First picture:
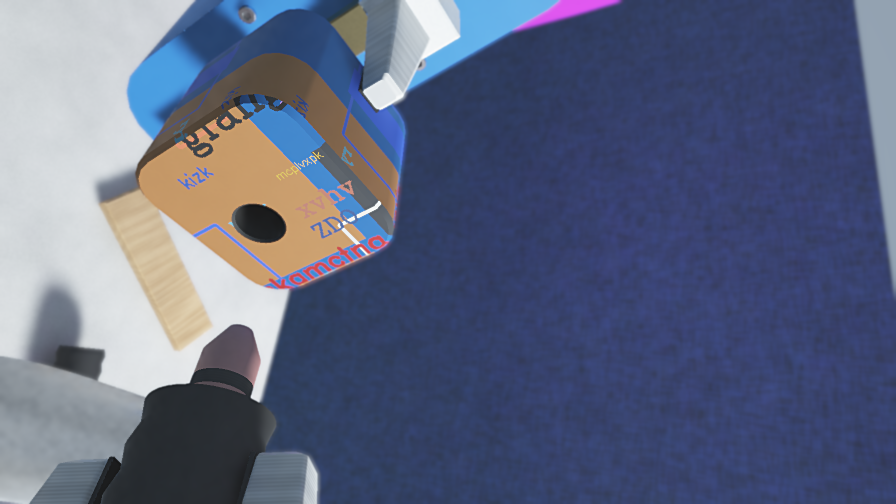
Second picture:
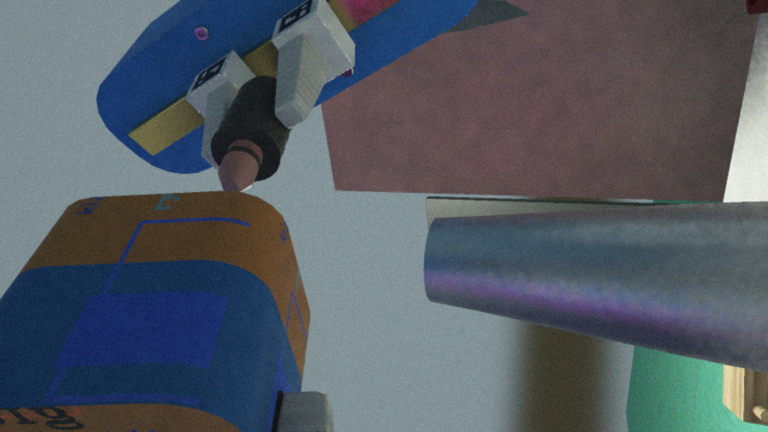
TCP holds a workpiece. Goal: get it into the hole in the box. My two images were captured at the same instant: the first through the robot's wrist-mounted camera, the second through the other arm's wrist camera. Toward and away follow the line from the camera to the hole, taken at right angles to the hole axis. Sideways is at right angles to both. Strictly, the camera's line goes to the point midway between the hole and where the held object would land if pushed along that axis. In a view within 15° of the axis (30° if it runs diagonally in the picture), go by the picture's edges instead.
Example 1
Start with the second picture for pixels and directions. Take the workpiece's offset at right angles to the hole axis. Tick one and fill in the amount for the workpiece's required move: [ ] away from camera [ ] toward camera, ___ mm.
Toward camera, 3 mm

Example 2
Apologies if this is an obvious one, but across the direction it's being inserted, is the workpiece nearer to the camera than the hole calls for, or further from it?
further

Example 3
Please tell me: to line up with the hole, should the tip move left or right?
Right

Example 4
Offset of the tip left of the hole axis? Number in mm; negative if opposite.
5

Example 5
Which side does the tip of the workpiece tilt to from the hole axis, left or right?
Left
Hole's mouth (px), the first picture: [259, 224]
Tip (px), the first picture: [240, 331]
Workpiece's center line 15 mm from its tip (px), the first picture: [210, 418]
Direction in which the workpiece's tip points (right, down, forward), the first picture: [0.03, -0.73, 0.68]
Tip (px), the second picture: [230, 188]
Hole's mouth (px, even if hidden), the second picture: [224, 277]
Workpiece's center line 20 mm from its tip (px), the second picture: [250, 142]
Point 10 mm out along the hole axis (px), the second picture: [235, 241]
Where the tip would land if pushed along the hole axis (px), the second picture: [197, 279]
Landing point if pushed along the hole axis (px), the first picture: [280, 214]

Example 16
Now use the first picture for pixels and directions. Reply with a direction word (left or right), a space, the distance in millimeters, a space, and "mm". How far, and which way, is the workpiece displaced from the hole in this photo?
right 3 mm

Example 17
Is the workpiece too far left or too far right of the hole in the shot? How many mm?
Right, 3 mm
